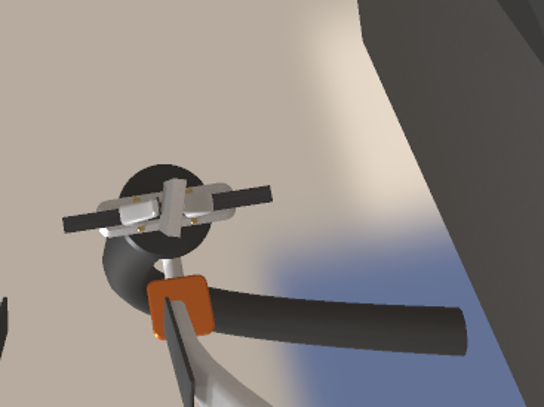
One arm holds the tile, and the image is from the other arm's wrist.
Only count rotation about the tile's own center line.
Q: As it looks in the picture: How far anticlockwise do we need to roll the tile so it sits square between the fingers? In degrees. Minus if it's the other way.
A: 16.1

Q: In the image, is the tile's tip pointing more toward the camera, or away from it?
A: Toward

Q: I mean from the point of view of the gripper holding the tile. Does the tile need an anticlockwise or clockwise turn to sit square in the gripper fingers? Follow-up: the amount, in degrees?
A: 16.1° clockwise
